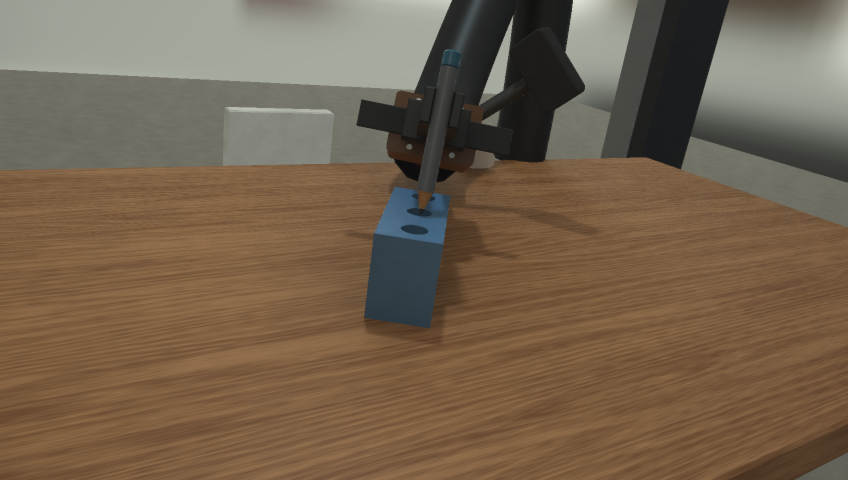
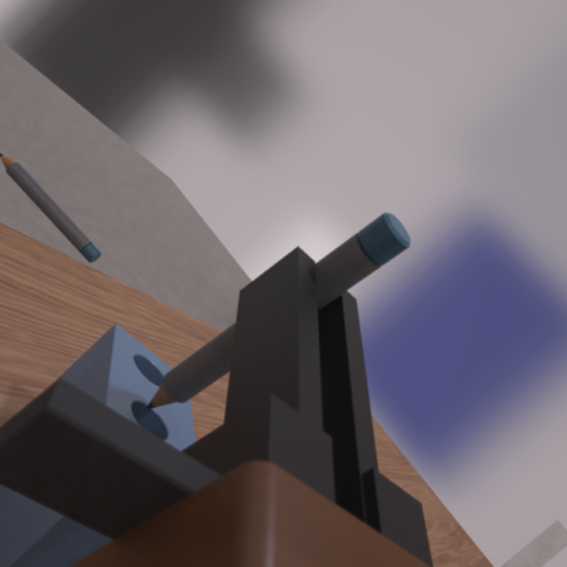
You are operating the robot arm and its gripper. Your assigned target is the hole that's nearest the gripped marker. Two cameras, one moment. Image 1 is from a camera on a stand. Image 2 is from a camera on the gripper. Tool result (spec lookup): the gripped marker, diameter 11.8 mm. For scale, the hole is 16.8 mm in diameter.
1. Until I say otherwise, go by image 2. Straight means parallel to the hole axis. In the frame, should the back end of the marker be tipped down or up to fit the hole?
up

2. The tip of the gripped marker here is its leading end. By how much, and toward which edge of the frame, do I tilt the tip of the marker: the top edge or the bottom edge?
6° toward the bottom edge

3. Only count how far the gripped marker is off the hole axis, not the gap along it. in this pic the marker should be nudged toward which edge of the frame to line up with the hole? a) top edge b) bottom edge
b

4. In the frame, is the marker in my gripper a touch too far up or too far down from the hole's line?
up

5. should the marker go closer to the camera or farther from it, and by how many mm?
closer to the camera, 5.1 mm

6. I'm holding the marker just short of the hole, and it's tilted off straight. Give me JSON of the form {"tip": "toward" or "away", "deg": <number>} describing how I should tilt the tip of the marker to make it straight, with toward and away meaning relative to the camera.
{"tip": "toward", "deg": 19}
